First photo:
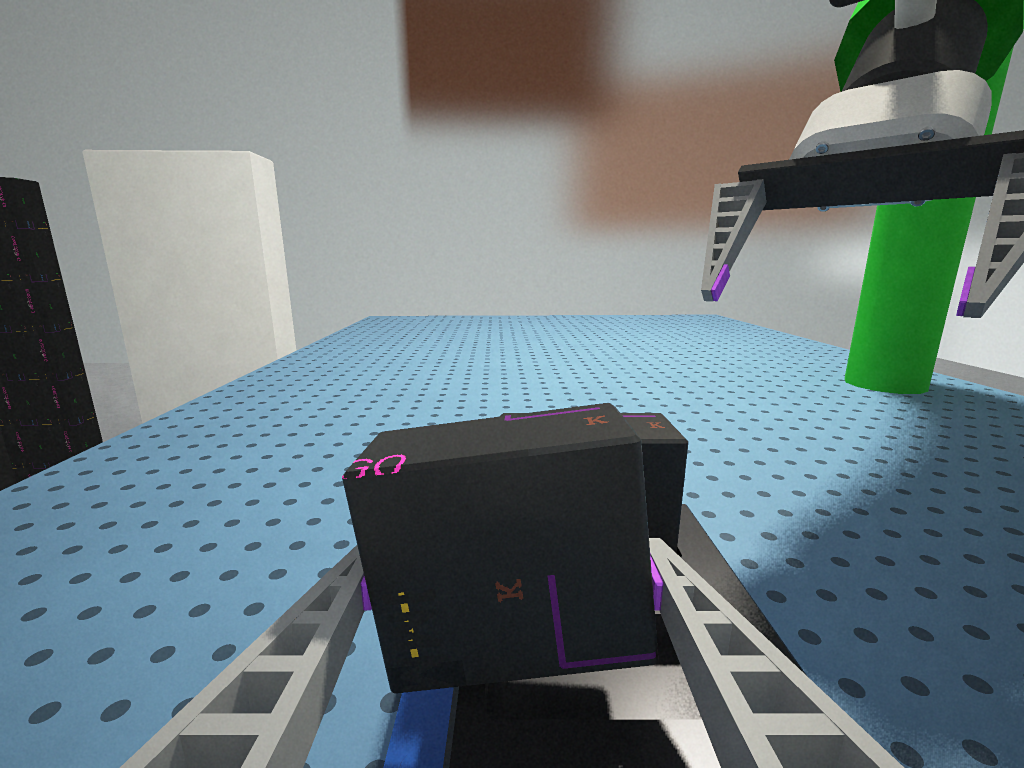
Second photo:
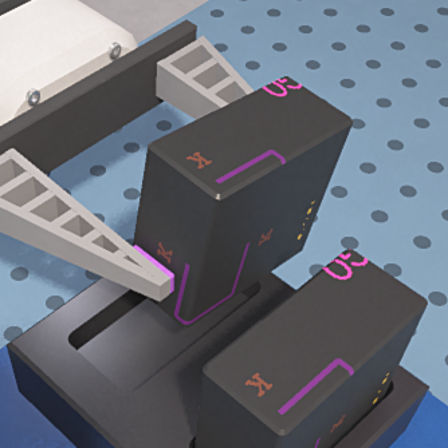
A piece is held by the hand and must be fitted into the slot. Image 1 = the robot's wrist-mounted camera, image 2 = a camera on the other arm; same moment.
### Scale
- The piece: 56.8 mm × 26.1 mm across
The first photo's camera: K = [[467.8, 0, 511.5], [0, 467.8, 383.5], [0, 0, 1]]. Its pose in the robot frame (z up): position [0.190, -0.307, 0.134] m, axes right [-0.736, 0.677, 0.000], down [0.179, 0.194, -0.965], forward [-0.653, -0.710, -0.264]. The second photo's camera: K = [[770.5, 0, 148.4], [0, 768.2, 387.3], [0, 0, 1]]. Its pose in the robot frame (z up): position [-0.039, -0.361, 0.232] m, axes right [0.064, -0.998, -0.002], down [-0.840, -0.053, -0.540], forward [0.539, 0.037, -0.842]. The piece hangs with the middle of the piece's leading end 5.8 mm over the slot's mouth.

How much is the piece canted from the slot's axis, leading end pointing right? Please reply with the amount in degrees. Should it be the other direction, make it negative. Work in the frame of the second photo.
-7
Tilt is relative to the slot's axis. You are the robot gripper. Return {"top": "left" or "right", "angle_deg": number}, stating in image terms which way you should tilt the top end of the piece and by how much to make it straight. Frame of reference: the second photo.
{"top": "left", "angle_deg": 7}
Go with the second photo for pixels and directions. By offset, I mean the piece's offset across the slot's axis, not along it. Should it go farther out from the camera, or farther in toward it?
Farther in toward the camera, 15.6 mm.
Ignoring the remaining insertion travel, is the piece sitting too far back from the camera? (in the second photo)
Yes.
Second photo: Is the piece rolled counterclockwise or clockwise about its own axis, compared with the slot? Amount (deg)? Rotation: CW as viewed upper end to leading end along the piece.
0 degrees
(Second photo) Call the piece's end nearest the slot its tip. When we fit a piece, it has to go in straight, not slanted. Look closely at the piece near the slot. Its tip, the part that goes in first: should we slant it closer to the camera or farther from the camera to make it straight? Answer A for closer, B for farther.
B
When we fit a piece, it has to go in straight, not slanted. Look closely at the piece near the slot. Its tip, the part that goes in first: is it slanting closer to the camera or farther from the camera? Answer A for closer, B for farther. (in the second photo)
A
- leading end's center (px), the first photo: (522, 636)
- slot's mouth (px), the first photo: (614, 660)
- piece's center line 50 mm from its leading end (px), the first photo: (492, 434)
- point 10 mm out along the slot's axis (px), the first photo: (617, 624)
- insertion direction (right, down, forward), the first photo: [0.00, 0.96, 0.26]
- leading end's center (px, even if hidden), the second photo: (217, 264)
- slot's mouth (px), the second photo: (166, 311)
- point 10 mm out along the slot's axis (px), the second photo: (167, 291)
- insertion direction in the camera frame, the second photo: [0.00, 0.54, 0.84]
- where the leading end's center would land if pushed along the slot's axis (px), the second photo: (216, 277)
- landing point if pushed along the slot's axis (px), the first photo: (522, 656)
